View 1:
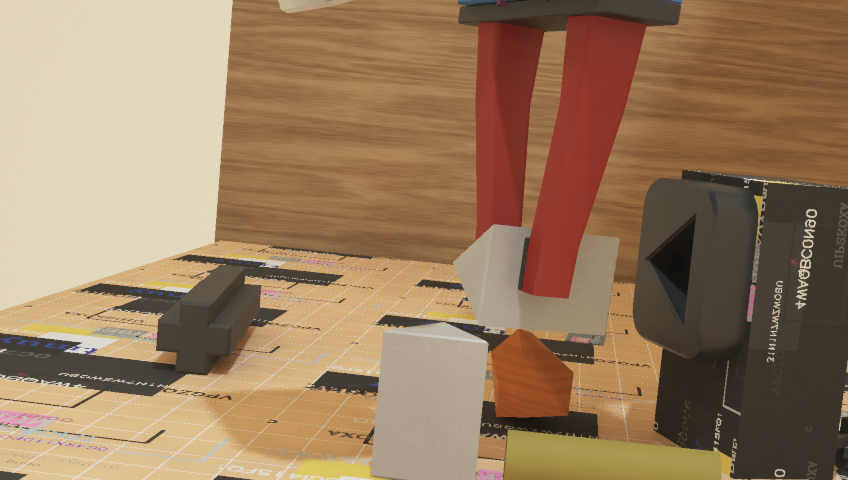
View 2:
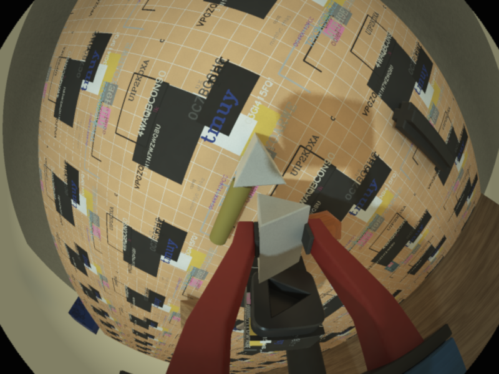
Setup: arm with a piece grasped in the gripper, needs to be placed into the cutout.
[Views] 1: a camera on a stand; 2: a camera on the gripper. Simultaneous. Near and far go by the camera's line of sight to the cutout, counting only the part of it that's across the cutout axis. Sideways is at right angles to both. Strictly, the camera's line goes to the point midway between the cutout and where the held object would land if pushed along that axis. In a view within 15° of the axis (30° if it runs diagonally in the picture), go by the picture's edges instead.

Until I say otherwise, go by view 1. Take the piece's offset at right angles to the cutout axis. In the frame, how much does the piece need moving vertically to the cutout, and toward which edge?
6.0 mm, toward the top edge
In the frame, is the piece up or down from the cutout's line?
It's down from the line in the frame.
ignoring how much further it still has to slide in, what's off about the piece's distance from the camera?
it's too close
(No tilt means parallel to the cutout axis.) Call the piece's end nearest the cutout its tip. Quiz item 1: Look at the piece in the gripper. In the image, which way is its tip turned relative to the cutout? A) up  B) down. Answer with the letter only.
B
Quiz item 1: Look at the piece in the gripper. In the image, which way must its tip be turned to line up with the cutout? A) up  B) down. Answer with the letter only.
A
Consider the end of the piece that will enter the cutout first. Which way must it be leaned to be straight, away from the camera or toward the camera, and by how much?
Toward the camera, 6.2°
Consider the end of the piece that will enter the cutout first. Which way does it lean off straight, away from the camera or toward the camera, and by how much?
Away from the camera, 6.2°
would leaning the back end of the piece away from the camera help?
yes
